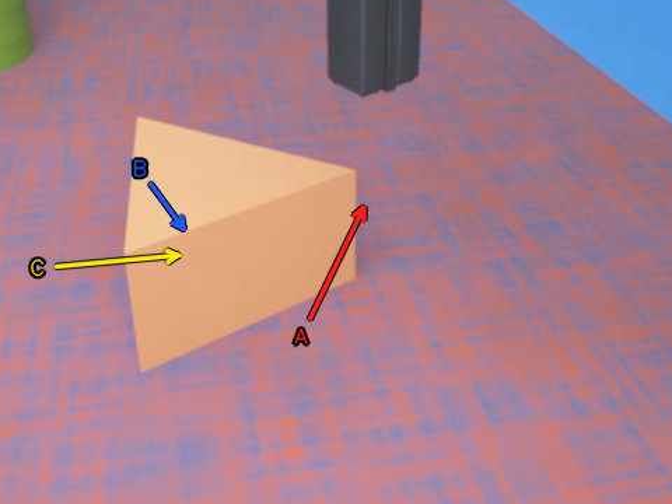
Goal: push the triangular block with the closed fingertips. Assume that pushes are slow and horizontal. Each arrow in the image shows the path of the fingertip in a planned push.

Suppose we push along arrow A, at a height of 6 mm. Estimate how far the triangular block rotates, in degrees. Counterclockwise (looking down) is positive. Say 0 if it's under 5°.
31
